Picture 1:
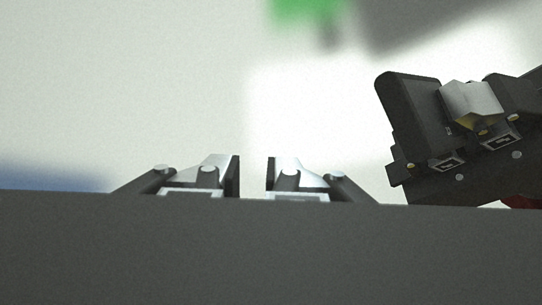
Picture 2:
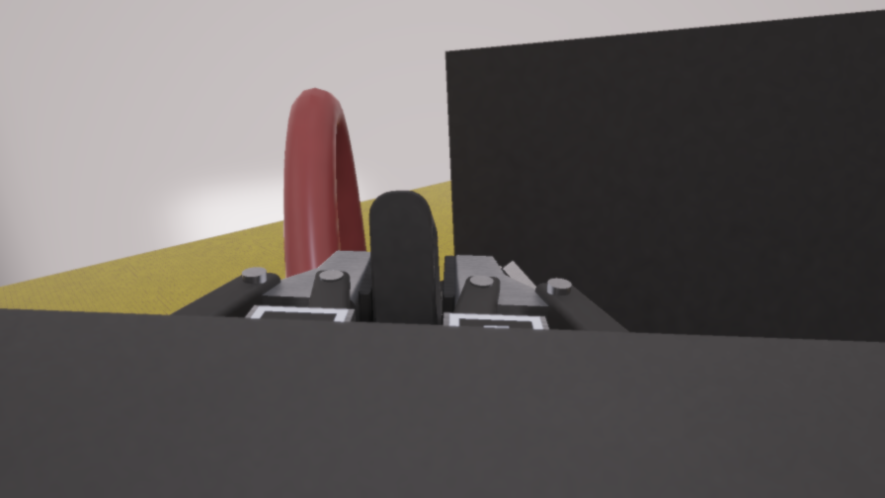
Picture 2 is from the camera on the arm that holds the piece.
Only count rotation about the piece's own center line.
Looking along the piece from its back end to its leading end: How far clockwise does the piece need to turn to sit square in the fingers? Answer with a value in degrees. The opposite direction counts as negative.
5.0

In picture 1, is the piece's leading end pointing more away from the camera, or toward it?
toward
